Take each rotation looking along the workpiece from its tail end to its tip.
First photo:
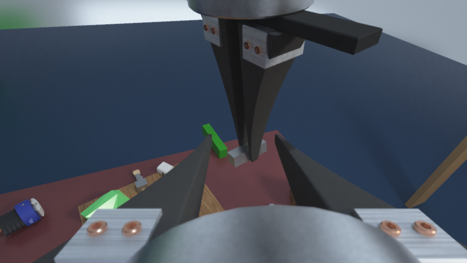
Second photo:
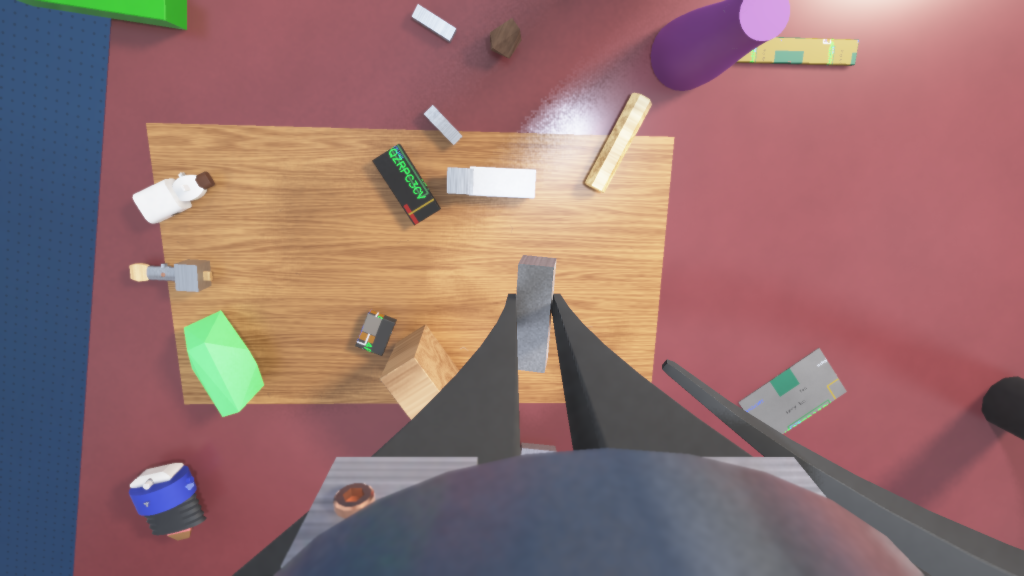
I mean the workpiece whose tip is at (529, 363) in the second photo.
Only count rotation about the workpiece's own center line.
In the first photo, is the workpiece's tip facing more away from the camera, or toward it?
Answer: Toward

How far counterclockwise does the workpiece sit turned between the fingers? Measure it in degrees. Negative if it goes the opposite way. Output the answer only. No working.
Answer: -9

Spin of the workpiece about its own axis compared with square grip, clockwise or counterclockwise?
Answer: Clockwise
